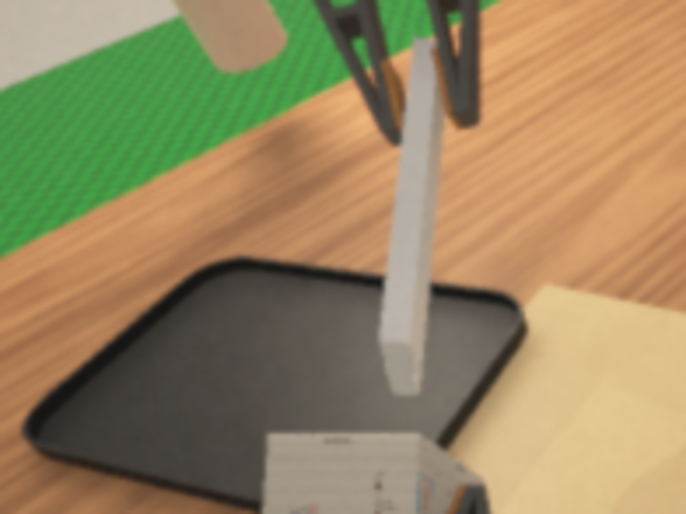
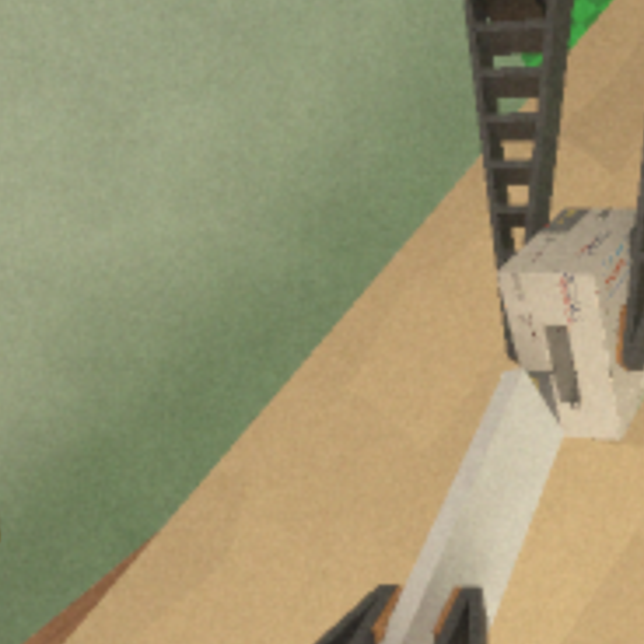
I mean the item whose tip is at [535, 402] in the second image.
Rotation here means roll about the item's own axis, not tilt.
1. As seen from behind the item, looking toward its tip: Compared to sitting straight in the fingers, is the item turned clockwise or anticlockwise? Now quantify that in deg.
19.0° anticlockwise
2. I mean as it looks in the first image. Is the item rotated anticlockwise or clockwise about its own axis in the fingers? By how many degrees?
19.0° clockwise
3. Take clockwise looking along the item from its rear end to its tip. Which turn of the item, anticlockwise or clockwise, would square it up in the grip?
clockwise
